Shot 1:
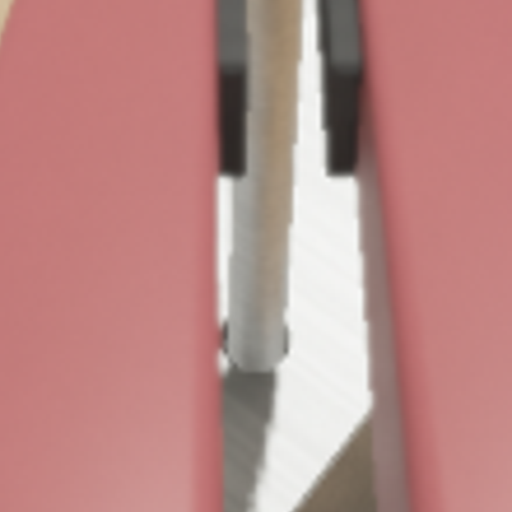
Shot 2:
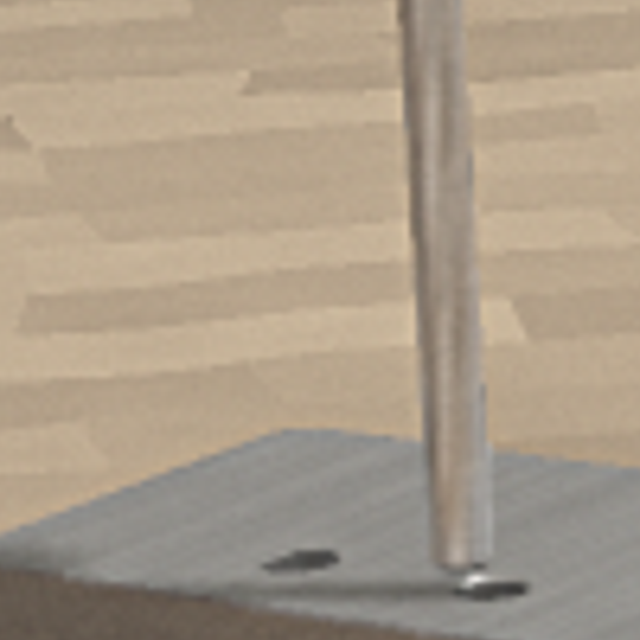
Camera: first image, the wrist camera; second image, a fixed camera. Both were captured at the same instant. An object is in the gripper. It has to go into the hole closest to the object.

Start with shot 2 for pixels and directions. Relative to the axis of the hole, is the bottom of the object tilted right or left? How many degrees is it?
0°
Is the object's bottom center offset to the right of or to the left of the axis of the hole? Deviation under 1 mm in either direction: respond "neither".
Left
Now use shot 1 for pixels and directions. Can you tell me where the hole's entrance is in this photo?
x=255, y=338
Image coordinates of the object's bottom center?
x=255, y=349
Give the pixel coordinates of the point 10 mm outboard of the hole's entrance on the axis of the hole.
x=257, y=260
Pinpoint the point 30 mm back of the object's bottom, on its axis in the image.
x=266, y=93
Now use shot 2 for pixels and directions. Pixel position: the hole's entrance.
x=490, y=589
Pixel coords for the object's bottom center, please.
x=462, y=565
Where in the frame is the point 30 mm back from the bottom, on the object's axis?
x=435, y=94
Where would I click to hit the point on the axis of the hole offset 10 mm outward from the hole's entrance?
x=482, y=435
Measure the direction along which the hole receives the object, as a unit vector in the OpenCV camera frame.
[0.07, 0.94, 0.32]
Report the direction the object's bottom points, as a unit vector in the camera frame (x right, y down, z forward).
[0.07, 0.94, 0.33]
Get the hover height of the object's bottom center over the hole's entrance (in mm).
1.6 mm
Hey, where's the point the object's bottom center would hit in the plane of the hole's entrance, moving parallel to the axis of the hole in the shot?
x=463, y=591
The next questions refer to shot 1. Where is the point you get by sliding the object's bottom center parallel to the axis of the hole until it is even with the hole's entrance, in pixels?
x=255, y=361
